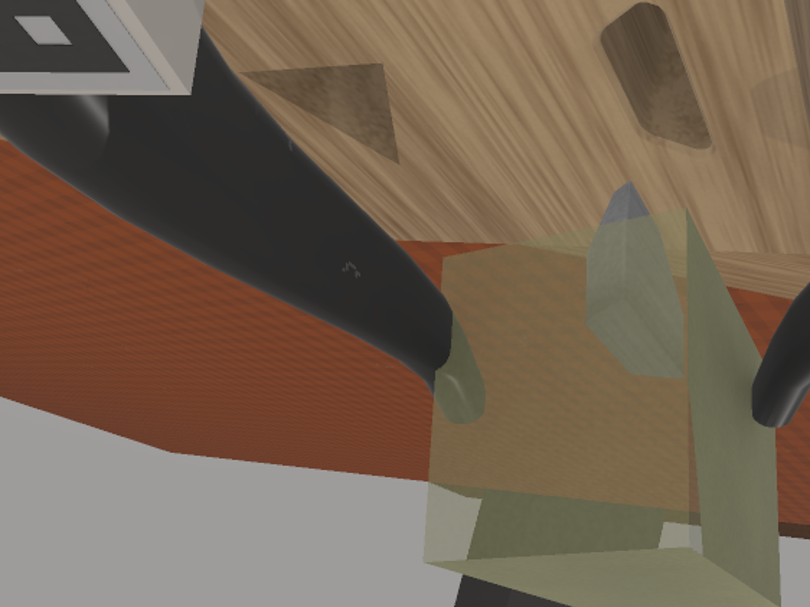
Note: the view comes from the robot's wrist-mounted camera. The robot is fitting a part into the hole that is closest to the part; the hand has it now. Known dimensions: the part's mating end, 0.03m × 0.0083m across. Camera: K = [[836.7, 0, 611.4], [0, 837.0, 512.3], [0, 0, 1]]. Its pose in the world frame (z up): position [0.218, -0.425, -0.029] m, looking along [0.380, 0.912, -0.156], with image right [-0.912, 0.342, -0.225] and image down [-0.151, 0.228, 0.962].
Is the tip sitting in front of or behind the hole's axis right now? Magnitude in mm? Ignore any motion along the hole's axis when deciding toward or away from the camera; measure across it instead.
behind, 5.2 mm

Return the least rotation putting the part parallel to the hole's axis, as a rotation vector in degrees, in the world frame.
[0, 13, 0]

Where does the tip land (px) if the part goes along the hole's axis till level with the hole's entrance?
[657, 112]

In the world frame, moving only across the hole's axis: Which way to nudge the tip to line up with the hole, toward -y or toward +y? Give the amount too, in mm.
-y, 5.3 mm

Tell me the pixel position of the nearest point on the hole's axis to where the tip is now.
[629, 190]

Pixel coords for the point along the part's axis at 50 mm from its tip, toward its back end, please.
[632, 502]

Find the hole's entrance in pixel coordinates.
[654, 90]

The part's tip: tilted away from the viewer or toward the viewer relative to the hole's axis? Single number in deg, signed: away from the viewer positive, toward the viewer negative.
5.5

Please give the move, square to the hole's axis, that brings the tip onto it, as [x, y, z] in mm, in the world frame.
[-1.0, -5.3, 0.0]

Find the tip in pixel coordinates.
[634, 208]
